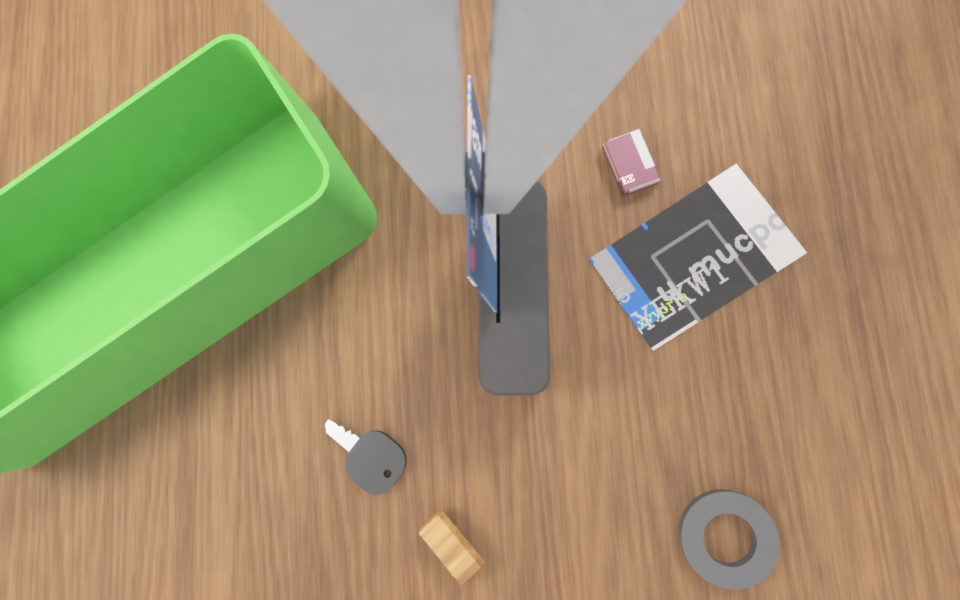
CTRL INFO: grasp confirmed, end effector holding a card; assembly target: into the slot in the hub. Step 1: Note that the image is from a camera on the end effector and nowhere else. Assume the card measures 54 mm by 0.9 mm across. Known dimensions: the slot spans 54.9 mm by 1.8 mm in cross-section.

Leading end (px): (495, 249)
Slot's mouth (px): (497, 259)
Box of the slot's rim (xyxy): [495, 198, 500, 321]
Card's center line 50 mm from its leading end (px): (483, 214)
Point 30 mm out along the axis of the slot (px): (491, 242)
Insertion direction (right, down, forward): [0.12, 0.13, 0.98]
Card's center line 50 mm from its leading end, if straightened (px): (483, 214)
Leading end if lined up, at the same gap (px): (497, 258)
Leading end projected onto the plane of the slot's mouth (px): (496, 250)
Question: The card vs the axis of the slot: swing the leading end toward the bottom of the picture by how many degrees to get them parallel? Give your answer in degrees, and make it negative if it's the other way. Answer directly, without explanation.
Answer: 0
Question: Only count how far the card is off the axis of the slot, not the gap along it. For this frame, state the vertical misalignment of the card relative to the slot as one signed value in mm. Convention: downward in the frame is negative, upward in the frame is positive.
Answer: +3.7 mm
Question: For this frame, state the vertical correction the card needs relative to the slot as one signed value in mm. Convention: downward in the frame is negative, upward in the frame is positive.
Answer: -3.7 mm
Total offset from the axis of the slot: 3.7 mm
